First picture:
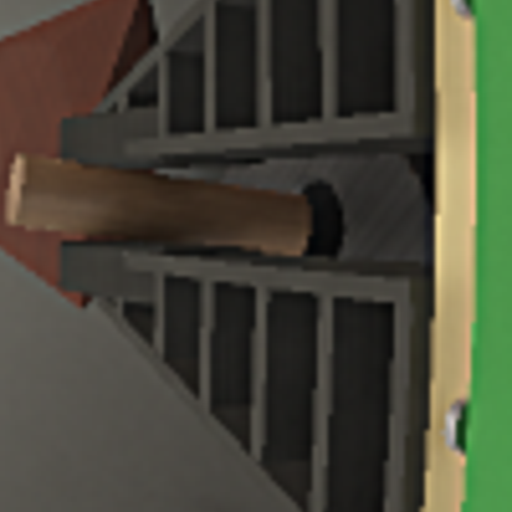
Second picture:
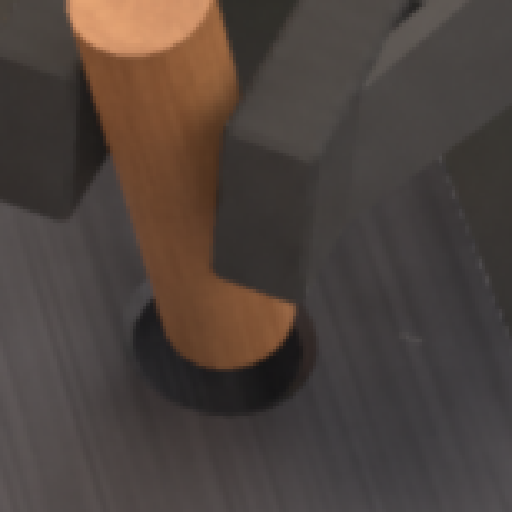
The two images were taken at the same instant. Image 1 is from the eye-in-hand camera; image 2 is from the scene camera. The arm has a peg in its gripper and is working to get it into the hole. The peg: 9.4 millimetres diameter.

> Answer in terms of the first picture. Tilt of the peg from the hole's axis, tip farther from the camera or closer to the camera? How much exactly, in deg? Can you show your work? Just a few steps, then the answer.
If it were straight, the peg would be seen about 54° from end-on
It's seen about 66° from end-on
Its back end leans 66 - 54 = 12° farther from the camera, so its tip points closer to the camera
Final answer: 12° closer
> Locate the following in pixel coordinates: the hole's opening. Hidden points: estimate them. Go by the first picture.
[313, 223]
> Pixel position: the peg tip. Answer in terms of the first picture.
[296, 227]
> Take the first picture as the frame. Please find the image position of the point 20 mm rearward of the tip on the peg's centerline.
[162, 209]
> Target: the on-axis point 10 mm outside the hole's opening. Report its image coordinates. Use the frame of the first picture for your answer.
[256, 229]
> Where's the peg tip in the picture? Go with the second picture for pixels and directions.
[228, 311]
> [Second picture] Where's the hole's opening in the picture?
[219, 337]
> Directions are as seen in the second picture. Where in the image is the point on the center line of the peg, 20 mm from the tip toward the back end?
[186, 163]
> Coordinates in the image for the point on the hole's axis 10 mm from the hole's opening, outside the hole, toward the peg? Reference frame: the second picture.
[236, 252]
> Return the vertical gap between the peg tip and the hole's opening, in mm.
3.2
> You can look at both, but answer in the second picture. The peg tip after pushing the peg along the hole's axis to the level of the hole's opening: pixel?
[222, 338]
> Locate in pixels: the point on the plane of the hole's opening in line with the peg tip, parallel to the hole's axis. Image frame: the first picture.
[314, 225]
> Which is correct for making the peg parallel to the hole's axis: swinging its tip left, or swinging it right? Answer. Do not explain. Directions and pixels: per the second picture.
left
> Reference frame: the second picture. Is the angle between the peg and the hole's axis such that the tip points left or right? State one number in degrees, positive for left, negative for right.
-14
